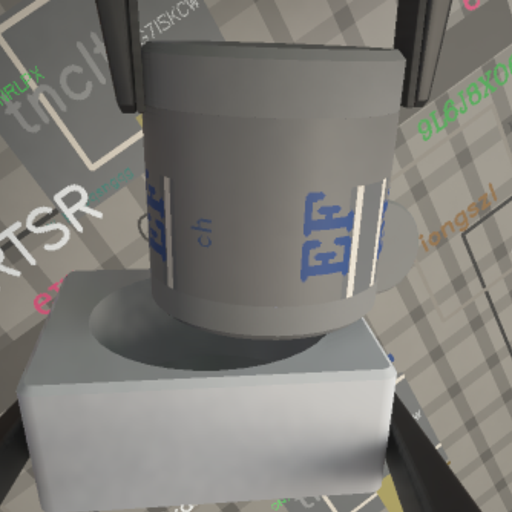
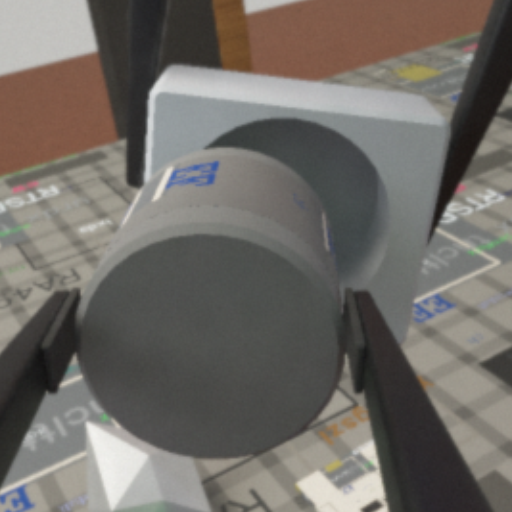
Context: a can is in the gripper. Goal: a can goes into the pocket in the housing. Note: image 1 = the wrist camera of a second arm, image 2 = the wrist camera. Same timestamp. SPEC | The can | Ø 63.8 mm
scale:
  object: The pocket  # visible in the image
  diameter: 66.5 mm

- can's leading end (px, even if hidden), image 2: [228, 247]
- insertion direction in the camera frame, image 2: [-0.01, -0.42, 0.91]
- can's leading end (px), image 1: [263, 295]
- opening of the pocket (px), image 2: [281, 226]
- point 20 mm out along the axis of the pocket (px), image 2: [282, 251]
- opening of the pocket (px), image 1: [211, 312]
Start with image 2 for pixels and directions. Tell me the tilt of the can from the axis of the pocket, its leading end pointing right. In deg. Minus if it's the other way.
1
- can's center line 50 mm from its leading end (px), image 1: [270, 109]
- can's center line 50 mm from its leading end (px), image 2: [214, 324]
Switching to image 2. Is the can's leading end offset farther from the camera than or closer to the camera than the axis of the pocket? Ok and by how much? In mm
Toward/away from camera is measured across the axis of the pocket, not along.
farther, 7.3 mm
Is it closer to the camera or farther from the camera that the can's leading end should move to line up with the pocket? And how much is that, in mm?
closer, 7.3 mm
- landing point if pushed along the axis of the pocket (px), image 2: [229, 246]
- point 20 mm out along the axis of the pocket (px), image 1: [209, 241]
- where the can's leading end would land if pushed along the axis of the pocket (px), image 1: [263, 298]
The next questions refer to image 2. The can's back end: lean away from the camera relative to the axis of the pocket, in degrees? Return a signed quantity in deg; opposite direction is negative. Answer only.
1
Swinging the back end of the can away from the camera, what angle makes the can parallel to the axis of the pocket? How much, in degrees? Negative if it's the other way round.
-1
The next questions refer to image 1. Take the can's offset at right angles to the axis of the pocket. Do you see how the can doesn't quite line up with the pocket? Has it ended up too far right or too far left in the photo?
It's ended up too far right.
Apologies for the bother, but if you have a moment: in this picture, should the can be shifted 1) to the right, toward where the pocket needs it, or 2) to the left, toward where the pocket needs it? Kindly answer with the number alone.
2
